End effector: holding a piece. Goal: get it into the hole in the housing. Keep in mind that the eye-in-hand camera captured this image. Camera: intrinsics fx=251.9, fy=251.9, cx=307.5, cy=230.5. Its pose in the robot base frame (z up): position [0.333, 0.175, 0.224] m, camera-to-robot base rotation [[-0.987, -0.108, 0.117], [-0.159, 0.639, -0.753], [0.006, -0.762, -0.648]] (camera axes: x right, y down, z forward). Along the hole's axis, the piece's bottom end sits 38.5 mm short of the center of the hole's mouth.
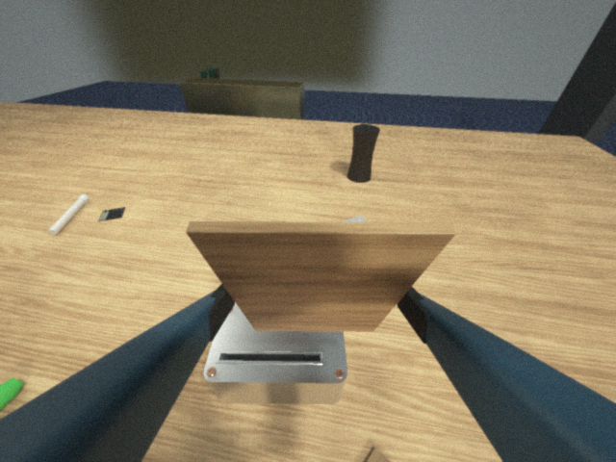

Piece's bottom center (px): [314, 328]
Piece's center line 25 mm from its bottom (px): [315, 314]
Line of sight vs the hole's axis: 24°
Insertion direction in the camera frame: [-0.01, 0.76, 0.65]
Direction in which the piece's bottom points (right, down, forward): [0.01, 0.57, 0.82]
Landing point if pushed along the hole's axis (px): [312, 358]
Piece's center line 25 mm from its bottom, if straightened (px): [315, 302]
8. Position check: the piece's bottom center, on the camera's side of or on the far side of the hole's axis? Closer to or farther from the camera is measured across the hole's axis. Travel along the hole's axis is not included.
Camera's side
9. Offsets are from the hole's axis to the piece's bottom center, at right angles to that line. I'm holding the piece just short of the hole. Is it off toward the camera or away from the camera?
It's off toward the camera.
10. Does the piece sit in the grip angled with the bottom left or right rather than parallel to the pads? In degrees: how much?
1° right
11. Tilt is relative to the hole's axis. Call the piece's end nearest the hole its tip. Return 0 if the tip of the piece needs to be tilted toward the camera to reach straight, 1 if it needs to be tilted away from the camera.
0
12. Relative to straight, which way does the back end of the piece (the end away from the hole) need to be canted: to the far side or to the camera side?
Far side
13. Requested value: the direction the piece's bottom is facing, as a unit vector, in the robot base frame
[0.03, -0.25, -0.97]
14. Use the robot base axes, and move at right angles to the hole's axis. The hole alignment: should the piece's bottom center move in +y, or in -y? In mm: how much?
4.1 mm +y
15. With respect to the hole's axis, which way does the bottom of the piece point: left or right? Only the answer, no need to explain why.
Right
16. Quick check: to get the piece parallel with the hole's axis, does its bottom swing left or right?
Left
